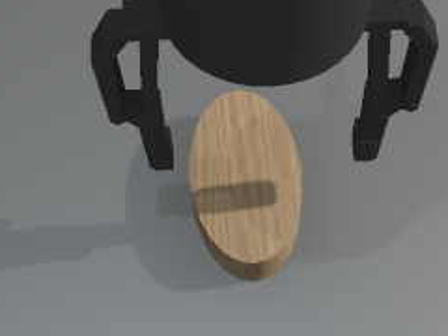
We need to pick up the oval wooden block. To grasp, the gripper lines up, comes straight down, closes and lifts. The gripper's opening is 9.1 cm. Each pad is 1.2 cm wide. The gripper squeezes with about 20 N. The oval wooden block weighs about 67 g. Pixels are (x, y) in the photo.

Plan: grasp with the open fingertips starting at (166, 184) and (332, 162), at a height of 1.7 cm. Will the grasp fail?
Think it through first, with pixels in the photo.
Way in: clear.
The fingers overlap it by 0.4 cm from their tips.
Width at the pads: 5.9 cm
Once gripped, the pads press on it head-on.
Weight: about 67 g
Center of mass: (245, 183), 0.2 cm horizontally from the middle of where it's gripped
The pads can hold that.
Answer: No
